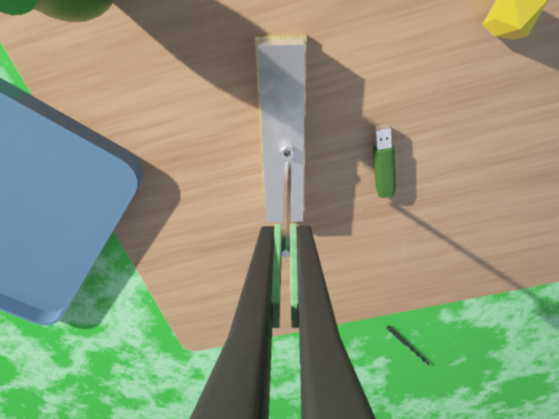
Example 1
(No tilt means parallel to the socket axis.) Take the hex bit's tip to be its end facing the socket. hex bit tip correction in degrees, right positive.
-2.4
